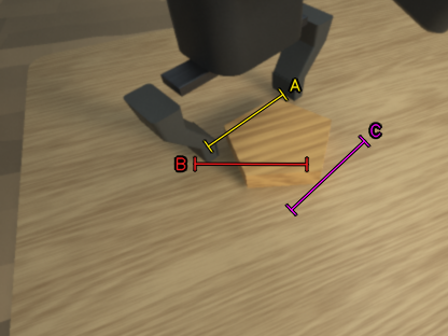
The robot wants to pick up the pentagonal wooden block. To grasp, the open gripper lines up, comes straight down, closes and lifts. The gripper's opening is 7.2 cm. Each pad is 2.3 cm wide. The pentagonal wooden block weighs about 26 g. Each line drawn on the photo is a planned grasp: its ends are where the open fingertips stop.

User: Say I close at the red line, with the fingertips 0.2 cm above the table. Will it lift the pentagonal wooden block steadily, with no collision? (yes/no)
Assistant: no
